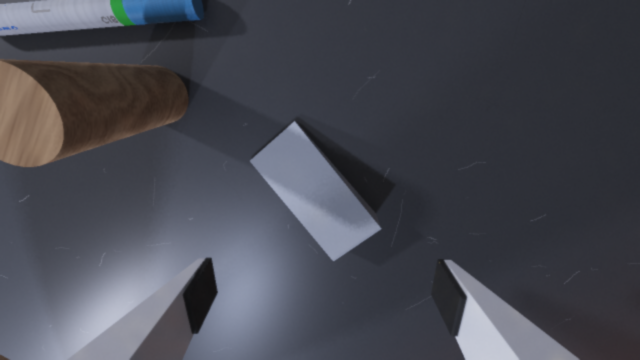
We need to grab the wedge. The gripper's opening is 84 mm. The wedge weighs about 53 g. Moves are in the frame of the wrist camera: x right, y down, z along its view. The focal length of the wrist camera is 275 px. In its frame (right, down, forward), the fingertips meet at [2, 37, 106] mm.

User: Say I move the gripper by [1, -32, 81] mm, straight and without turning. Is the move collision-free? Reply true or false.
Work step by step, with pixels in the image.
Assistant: Path of the gripper's tip: [323, 275] to [324, 187]
Height above the table: 113 mm to 26 mm
Nothing is in the way.
Answer: true
